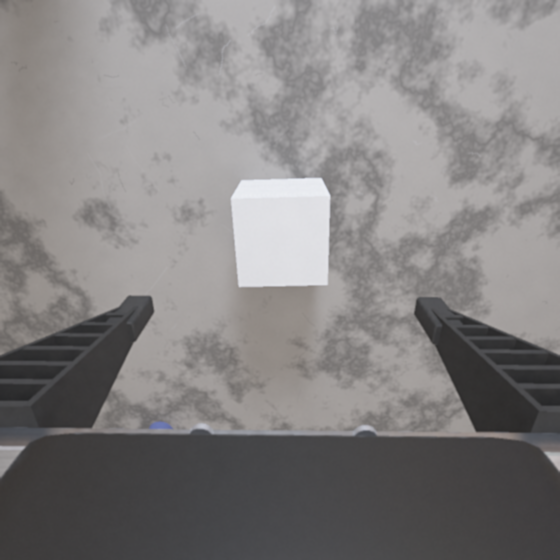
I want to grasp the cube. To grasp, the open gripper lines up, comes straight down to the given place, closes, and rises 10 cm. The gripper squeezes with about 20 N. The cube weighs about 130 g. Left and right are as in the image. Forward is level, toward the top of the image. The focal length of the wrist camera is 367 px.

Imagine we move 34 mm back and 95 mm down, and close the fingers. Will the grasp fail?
Yes

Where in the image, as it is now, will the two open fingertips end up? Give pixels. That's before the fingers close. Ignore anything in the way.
(205, 280) and (361, 281)
